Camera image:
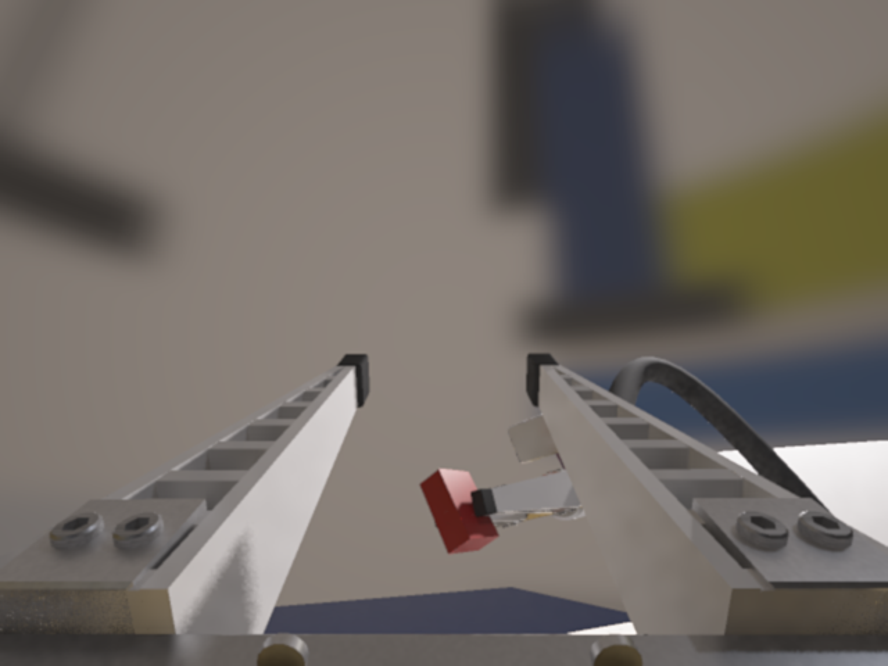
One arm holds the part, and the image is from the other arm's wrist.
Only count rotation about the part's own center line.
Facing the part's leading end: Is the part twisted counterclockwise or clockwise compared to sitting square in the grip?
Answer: counterclockwise
